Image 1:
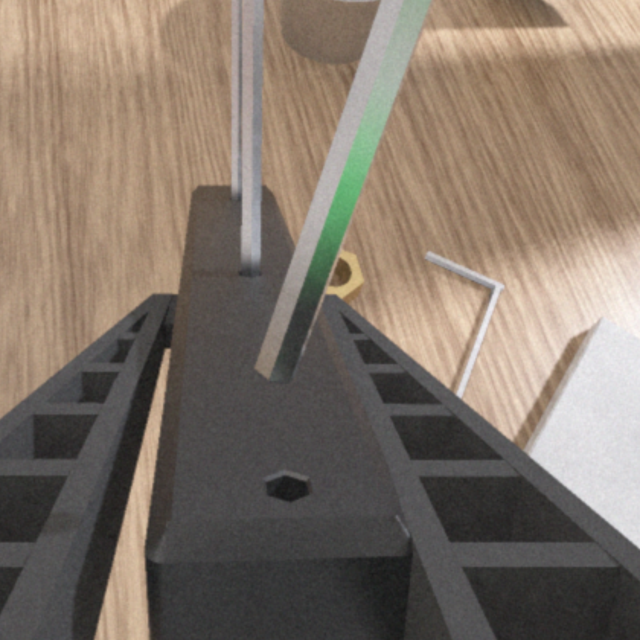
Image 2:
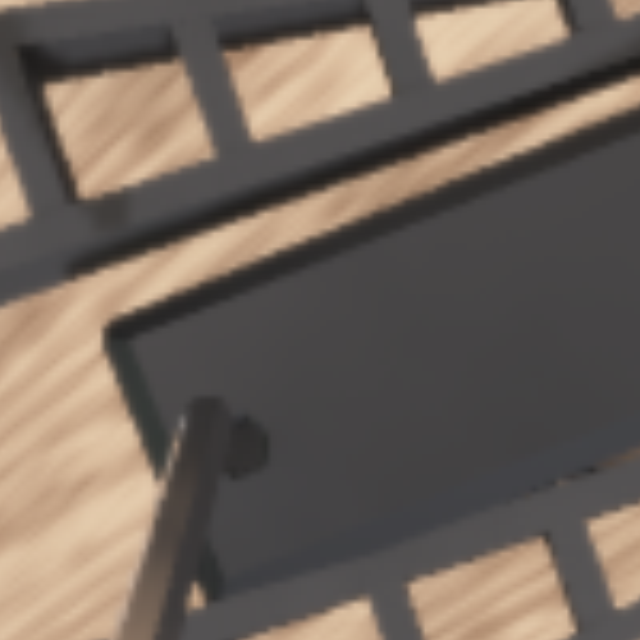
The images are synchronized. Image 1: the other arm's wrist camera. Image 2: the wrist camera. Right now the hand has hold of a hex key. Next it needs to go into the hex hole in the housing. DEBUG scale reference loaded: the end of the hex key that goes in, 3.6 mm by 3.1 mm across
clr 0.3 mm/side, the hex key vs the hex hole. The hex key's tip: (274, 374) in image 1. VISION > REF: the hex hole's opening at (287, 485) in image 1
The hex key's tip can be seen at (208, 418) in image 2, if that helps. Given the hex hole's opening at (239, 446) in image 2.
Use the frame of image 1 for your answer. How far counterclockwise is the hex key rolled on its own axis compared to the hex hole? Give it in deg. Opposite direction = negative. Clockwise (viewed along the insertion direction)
-22
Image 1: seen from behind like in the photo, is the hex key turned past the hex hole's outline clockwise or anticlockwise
clockwise
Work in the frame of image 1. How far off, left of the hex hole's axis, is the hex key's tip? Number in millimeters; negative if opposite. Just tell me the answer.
+1
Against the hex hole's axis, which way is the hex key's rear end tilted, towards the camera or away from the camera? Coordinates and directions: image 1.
Towards
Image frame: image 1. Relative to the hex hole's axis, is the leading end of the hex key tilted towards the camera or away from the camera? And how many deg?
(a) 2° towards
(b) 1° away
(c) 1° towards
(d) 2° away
d
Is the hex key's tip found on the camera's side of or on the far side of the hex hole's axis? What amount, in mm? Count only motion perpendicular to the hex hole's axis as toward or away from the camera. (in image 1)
1 mm to the camera's side
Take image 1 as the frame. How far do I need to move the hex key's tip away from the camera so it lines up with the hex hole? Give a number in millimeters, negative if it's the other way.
+1
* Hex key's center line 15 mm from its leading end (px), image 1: (334, 205)
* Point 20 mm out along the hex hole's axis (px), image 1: (293, 271)
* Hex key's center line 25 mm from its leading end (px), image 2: (182, 506)
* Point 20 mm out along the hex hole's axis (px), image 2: (207, 426)
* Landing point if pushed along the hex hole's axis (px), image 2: (226, 429)
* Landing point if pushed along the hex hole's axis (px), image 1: (271, 489)
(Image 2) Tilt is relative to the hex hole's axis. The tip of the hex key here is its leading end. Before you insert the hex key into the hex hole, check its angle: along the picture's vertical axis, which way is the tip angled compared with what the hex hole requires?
Up
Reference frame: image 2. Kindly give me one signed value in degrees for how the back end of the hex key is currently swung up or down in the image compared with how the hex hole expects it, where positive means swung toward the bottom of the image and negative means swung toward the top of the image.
+16°
